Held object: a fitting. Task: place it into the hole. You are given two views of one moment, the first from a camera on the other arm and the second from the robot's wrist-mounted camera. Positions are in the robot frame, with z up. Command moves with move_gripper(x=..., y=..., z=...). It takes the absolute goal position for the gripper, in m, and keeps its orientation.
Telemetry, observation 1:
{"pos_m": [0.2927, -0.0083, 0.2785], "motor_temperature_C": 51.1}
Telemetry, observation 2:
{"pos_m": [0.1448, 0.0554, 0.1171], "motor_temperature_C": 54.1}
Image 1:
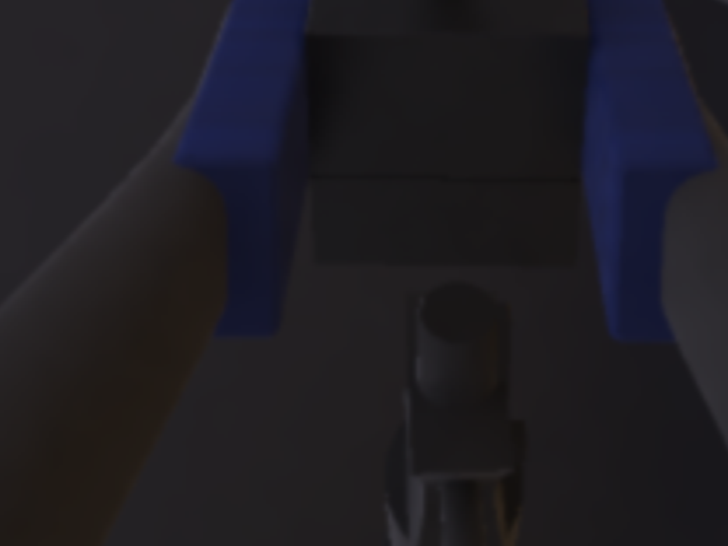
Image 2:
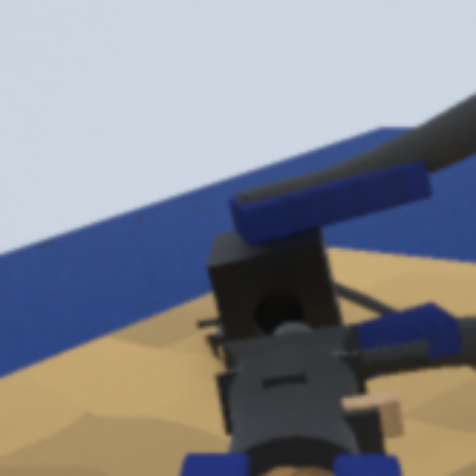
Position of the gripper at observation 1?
[0.2927, -0.0083, 0.2785]
